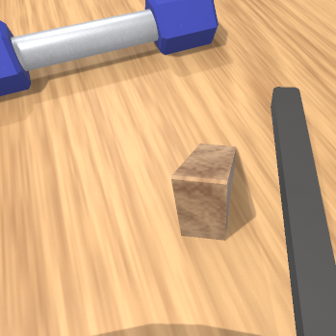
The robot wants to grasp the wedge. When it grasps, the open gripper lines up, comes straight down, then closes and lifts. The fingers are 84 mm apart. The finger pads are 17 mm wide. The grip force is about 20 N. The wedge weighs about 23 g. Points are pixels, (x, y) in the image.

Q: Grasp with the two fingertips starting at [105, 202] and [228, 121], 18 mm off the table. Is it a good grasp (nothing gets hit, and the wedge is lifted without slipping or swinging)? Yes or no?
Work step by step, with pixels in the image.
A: Way in: clear.
The fingers overlap it by 5 mm from their tips.
They meet a corner or a slope.
That's too steep for friction to hold.
Answer: No
